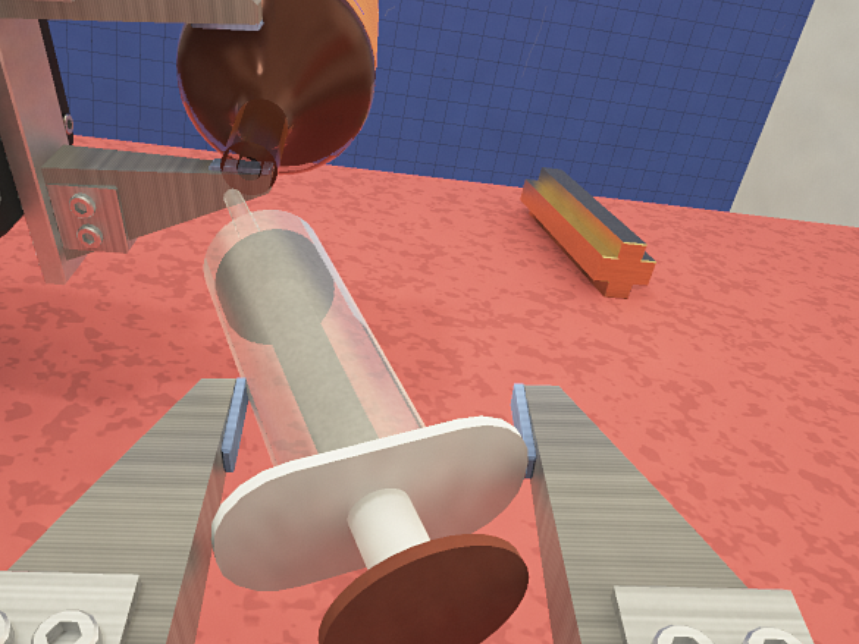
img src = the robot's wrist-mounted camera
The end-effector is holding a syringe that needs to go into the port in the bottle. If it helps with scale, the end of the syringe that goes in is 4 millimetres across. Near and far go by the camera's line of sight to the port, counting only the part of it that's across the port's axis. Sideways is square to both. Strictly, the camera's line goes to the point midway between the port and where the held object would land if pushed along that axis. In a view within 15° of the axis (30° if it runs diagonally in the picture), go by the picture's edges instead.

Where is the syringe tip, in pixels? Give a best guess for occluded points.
x=232, y=197
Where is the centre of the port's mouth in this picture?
x=249, y=169
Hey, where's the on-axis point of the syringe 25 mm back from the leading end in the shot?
x=268, y=273
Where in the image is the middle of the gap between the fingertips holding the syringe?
x=379, y=390
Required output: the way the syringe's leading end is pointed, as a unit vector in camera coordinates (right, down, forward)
[-0.34, -0.66, 0.67]
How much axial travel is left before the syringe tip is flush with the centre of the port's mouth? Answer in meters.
0.0079 m
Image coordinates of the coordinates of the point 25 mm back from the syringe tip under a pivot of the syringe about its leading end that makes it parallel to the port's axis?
x=208, y=272
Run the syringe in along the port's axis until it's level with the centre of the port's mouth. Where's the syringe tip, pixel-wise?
x=238, y=176
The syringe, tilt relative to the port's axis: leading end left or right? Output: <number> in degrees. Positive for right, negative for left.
-21
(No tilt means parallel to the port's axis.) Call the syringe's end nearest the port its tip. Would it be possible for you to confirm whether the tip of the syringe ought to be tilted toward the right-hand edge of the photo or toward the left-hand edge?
It ought to be tilted toward the right-hand edge.
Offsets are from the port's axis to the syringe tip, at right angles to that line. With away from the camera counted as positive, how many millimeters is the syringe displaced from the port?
2.2 mm
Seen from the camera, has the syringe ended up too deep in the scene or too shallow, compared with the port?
Too deep
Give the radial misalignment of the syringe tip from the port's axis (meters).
0.0026
